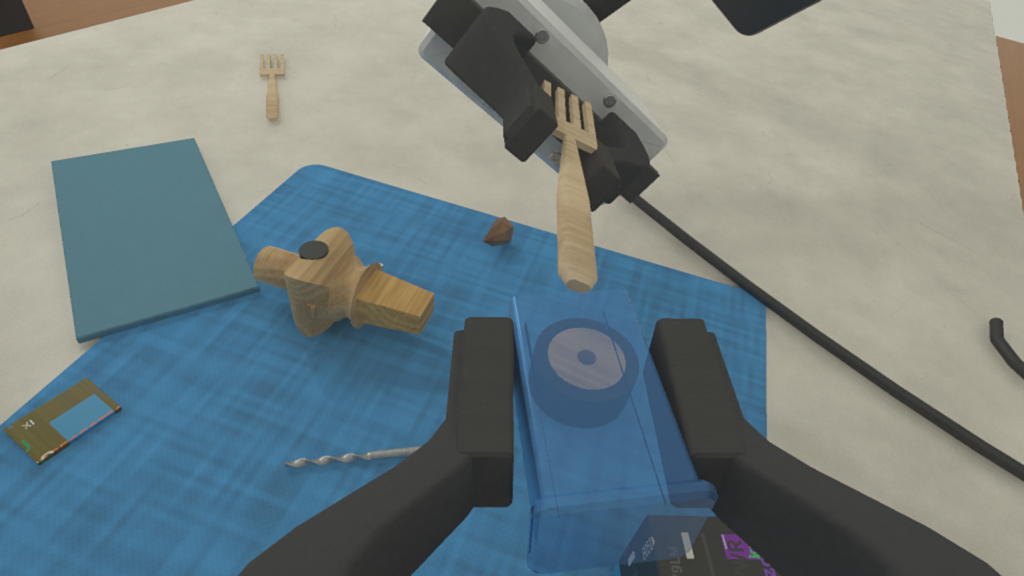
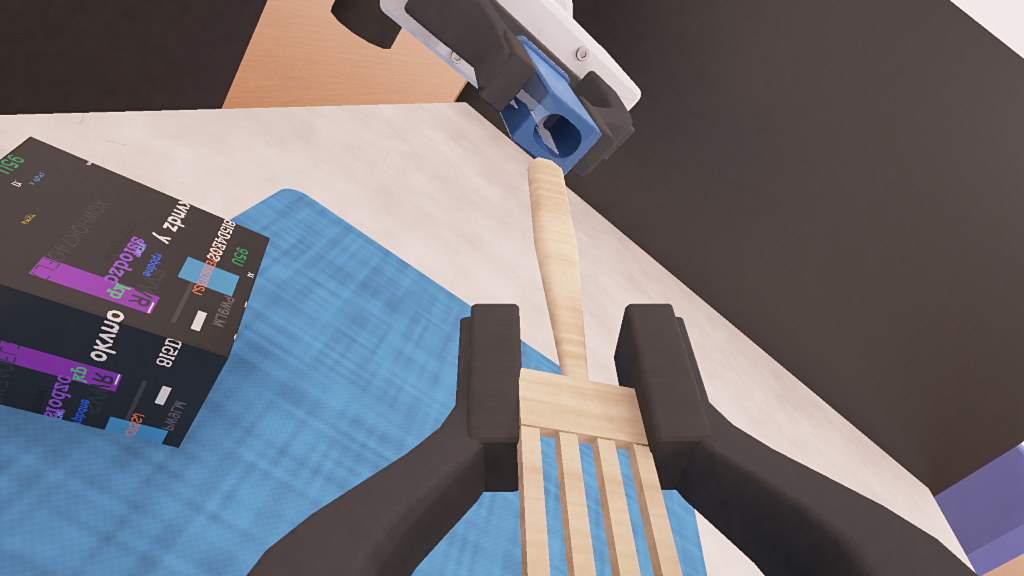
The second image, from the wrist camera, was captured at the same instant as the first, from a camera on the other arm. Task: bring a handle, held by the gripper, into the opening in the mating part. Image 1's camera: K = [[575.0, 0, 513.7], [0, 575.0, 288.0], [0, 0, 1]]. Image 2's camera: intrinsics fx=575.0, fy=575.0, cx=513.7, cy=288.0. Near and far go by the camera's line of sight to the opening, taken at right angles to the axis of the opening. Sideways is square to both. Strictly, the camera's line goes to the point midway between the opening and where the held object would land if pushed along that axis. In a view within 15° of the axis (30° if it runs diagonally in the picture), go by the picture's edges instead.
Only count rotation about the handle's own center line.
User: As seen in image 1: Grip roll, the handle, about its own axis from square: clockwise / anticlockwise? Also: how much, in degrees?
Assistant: anticlockwise, 15°
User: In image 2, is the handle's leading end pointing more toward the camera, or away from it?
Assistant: away
